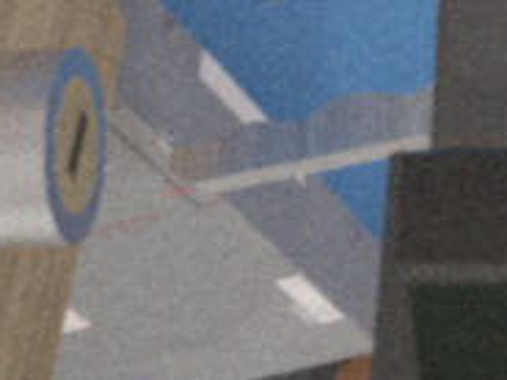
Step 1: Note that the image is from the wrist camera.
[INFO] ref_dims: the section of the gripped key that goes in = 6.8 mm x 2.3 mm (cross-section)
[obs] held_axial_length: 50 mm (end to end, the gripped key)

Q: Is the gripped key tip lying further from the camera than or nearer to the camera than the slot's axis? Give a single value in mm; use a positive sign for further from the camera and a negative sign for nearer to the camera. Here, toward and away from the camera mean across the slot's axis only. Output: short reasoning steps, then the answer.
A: Tip at [173, 165], slot at [77, 144]
Gap along the axis ≈ 7.5 mm
Pushed straight in, it lands at [97, 170]
Its miss has a component of 20.8 px further from the camera
Scale that way ≈ 3.21 px/mm
Offset = 20.8 / 3.21 = 6.5 mm
Final answer: 6.5

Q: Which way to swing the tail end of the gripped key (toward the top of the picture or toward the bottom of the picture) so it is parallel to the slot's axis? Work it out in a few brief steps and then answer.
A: Tip at [173, 165]
20 mm back along its center line: [364, 125]
If it were straight, that would be at [372, 153]
The difference has a component of 28.3 px toward the top of the picture
At about 10.15 px/mm, that's 28.3 / 10.15 = 2.8 mm
Its tail end leans asin(2.8 / 20) = 8° that way, so its tip points toward the bottom of the picture
Final answer: Down

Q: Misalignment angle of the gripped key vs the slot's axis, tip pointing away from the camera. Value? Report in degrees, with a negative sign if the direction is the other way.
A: 10

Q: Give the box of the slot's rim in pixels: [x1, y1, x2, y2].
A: [66, 105, 88, 184]

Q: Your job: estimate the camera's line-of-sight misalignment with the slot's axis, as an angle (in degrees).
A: 72

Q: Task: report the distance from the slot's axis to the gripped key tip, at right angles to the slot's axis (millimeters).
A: 7.0
